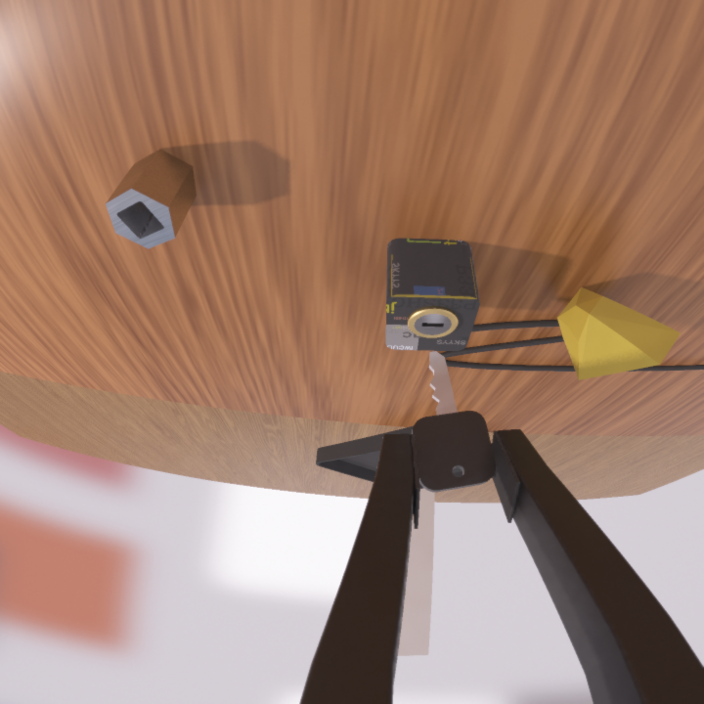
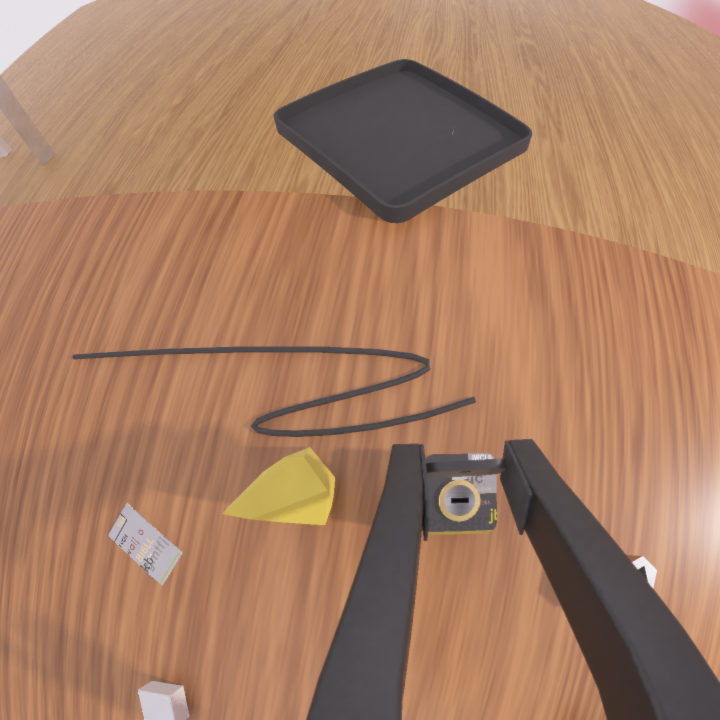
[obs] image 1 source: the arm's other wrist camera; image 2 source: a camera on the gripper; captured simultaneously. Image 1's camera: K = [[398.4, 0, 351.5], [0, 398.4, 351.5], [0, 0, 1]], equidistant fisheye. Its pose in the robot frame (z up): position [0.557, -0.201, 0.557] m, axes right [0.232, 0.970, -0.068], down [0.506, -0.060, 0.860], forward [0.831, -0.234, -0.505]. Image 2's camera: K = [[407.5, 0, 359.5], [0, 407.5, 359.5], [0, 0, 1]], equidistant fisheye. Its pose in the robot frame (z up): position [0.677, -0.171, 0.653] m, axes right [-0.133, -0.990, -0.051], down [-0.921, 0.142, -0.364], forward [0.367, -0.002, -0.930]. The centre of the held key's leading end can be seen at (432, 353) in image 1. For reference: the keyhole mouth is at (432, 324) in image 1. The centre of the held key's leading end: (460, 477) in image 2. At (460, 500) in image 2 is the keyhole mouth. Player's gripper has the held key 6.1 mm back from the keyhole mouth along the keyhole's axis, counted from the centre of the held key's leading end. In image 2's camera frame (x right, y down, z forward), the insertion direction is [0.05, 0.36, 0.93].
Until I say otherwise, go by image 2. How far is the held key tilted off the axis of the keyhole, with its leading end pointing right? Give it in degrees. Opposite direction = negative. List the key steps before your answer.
Leading end at (460, 477)
50 mm back along its center line: (465, 465)
If it were straight, that would be at (491, 462)
The difference has a component of 25.6 px left
At about 3.18 px/mm, that's 25.6 / 3.18 = 8.1 mm
Its tail end leans asin(8.1 / 50) = 9° that way, so its leading end points right
So: +9
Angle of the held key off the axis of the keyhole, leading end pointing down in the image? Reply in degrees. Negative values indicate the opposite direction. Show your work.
Leading end at (460, 477)
50 mm back along its center line: (465, 465)
If it were straight, that would be at (491, 462)
The difference has a component of 1.0 px down in the image
At about 3.26 px/mm, that's 1.0 / 3.26 = 0.3 mm
Its tail end leans asin(0.3 / 50) = 0° that way
So: 0
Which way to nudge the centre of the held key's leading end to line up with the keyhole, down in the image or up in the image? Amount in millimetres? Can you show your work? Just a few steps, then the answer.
Leading end at (460, 477), keyhole at (460, 500)
Gap along the axis ≈ 6.1 mm
Pushed straight in, it lands at (458, 478)
Its miss has a component of 21.9 px up in the image
Scale that way ≈ 2.27 px/mm
Offset = 21.9 / 2.27 = 9.6 mm
So: 9.6 mm down
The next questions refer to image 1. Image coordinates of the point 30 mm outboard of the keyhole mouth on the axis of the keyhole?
(435, 401)
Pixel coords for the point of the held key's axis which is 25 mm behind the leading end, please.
(446, 414)
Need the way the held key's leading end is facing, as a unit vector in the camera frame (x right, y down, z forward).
[-0.09, -0.85, 0.52]
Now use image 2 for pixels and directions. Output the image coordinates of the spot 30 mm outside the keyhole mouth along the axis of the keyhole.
(475, 497)
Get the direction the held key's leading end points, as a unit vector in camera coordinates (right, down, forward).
[0.21, 0.35, 0.91]
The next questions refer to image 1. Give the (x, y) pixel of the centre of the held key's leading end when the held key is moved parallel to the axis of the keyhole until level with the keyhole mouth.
(432, 339)
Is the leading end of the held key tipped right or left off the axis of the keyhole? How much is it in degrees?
9° left
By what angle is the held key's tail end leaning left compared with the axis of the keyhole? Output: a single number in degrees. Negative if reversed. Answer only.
-9
